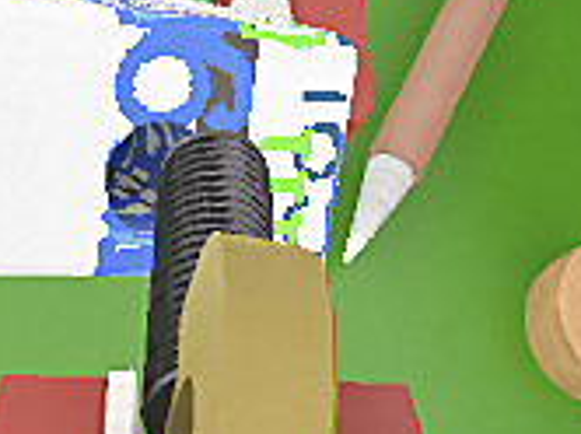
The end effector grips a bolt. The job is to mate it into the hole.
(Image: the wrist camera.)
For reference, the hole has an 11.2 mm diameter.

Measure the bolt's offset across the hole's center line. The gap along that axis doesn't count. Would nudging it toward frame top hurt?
Yes

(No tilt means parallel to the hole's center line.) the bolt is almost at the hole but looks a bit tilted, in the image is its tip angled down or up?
its tip is angled up.

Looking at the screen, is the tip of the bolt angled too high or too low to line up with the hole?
Too high

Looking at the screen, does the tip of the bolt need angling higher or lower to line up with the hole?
Lower

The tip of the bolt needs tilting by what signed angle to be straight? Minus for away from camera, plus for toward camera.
+12°

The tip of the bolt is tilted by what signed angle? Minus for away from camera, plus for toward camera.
-12°

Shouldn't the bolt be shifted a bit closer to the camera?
No

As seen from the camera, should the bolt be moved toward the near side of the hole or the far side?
far

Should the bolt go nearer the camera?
No
